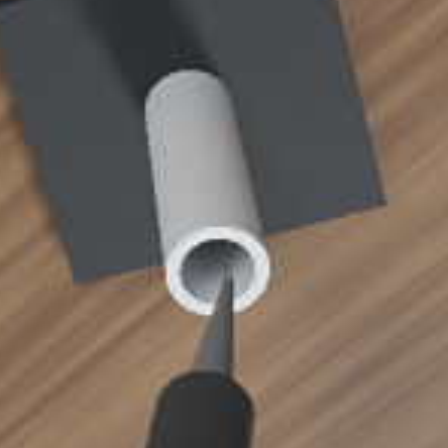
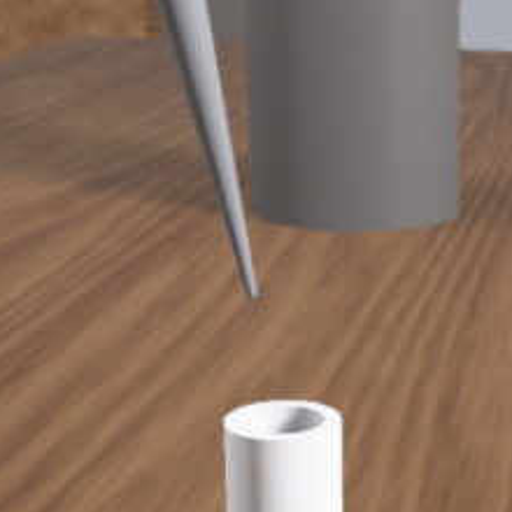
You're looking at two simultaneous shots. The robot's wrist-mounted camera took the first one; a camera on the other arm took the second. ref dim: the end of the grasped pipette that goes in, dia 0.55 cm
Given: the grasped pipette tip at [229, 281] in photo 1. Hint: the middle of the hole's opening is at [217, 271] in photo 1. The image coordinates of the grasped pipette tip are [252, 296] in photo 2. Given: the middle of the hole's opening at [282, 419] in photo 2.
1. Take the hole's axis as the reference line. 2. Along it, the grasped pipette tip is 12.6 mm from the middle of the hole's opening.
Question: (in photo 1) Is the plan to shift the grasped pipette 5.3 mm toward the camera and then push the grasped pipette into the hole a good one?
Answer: No. That move goes the wrong way. Swing the grasped pipette's tail end 7.1 degrees right and 9.1 degrees away from the camera, pivoting on its tip. Shift the grasped pipette 5.3 mm away from the camera. Then push it straight in.
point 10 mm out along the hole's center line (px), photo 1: [224, 311]
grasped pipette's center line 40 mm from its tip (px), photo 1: [202, 425]
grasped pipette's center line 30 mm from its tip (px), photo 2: [184, 17]
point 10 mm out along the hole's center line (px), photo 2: [280, 330]
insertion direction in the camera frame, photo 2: [-0.03, 0.96, 0.28]
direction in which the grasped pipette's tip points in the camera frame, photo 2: [0.17, 0.94, 0.29]
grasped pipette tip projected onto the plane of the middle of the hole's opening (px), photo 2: [255, 406]
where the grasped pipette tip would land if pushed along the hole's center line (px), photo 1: [219, 232]
